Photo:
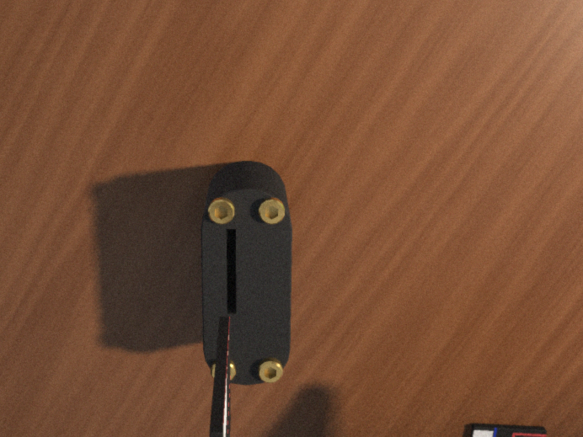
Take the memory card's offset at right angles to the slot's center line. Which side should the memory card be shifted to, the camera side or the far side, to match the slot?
The camera side, 3.0 mm.
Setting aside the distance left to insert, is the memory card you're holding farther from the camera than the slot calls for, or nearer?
Farther
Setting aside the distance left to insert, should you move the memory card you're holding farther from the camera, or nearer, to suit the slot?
Nearer
